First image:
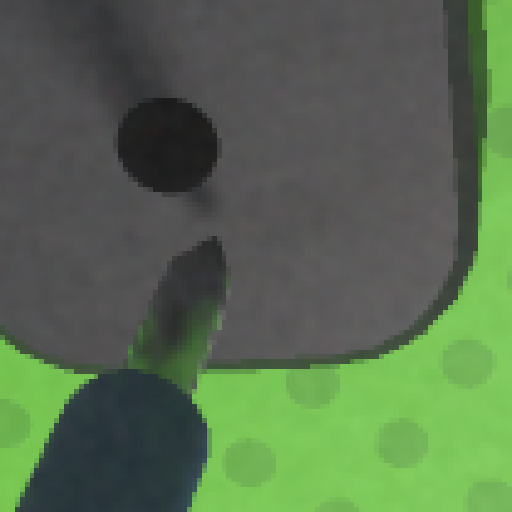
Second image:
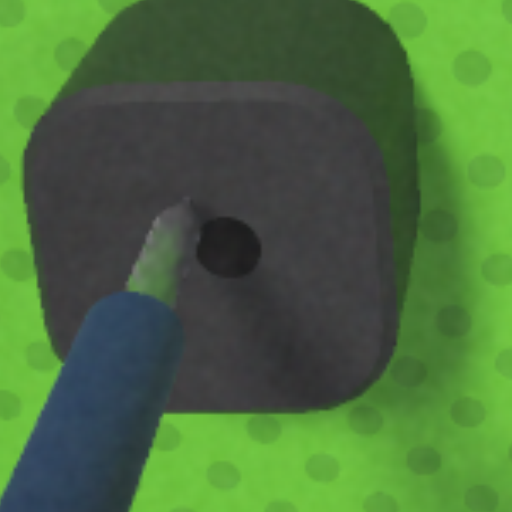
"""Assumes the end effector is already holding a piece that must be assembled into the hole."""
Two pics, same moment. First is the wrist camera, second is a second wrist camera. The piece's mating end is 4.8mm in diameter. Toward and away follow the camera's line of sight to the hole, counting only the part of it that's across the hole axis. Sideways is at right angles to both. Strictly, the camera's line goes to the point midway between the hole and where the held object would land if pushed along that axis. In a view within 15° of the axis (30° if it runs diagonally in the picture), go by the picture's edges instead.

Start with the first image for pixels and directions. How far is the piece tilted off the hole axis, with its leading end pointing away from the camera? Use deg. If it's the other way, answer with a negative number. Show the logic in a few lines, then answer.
Leading end at (214, 241)
30 mm back along its center line: (132, 440)
If it were straight, that would be at (152, 425)
The difference has a component of 21.4 px away from the camera
At about 15.01 px/mm, that's 21.4 / 15.01 = 1.4 mm
Its back end leans asin(1.4 / 30) = 3° that way, so its leading end points towards the camera
=> -3

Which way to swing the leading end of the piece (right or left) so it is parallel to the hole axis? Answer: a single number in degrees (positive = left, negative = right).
1

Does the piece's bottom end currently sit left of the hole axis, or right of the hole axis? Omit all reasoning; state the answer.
right

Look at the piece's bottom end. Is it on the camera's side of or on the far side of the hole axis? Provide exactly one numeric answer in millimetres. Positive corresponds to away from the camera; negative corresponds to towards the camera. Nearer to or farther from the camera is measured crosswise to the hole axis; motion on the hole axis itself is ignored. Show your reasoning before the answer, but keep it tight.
The first image: leading end at (214, 241), hole at (167, 146)
The second image: leading end at (189, 200), hole at (227, 247)
Let g be the gap along the axis, d the offset away from the first image's camera, and s the offset to the right in the first image
s ≈ 5.5 mm
In the first image it looks 4.9 mm out along the axis: 0.36 g + 0.93 d - 0.04 s = 4.9
In the second image it looks -3.1 mm out along the axis: 0.49 g - 0.87 d = -3.1
Solving: g = 2.0 mm, d = 4.7 mm
=> 4.7
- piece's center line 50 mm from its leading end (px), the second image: (82, 464)
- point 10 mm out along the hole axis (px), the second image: (209, 293)
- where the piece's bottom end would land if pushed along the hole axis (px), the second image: (193, 191)
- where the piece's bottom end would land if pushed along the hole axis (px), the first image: (218, 230)

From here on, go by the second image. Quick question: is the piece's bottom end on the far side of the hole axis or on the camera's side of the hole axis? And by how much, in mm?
camera's side, 4.6 mm

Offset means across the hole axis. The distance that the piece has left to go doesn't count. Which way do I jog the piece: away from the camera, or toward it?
away
